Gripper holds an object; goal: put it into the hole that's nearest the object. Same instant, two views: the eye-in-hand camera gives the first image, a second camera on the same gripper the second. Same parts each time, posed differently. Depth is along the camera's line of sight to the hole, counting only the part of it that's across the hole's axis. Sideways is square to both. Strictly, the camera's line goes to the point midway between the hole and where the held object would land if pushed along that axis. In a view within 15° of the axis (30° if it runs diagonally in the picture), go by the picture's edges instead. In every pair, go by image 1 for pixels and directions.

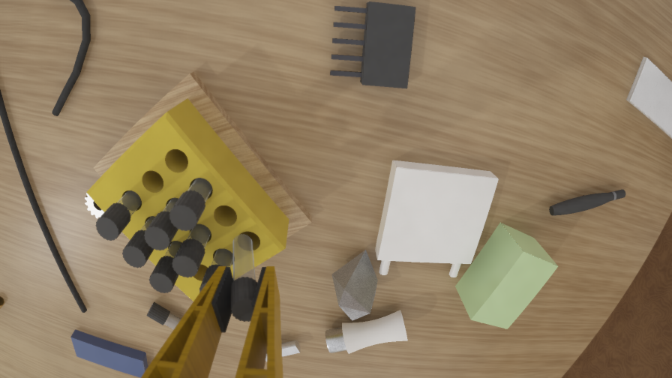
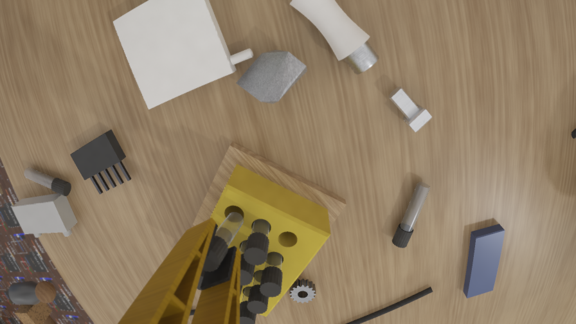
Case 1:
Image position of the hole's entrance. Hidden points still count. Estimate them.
(248, 241)
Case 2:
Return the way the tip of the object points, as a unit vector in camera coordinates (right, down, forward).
[-0.23, -0.42, 0.88]
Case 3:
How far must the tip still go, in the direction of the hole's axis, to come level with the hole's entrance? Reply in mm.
1.0 mm

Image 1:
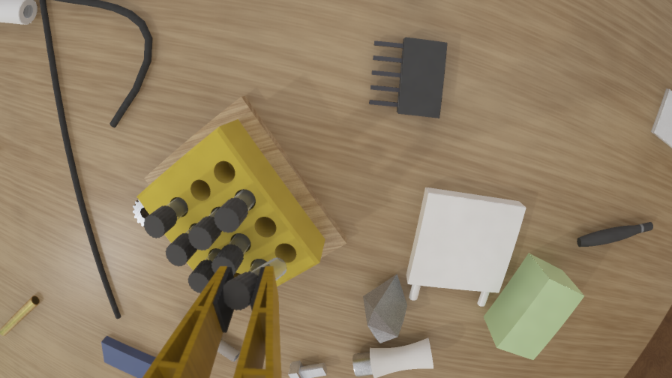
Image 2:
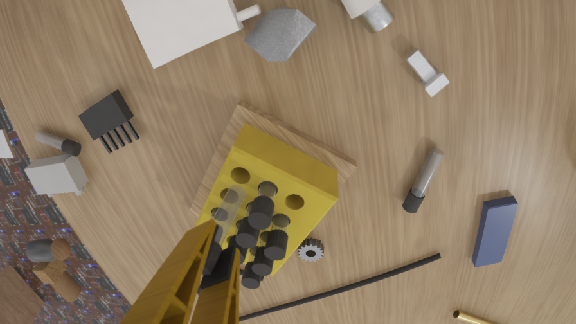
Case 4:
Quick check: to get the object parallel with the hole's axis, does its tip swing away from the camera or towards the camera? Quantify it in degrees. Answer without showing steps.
12° towards
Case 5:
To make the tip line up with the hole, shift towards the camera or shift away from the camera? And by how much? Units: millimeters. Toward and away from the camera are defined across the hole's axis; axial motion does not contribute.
1.6 mm towards
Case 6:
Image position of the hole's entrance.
(285, 253)
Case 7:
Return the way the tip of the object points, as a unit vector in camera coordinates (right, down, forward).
[0.18, -0.03, 0.98]
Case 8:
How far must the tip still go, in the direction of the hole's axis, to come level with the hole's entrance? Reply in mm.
12.5 mm
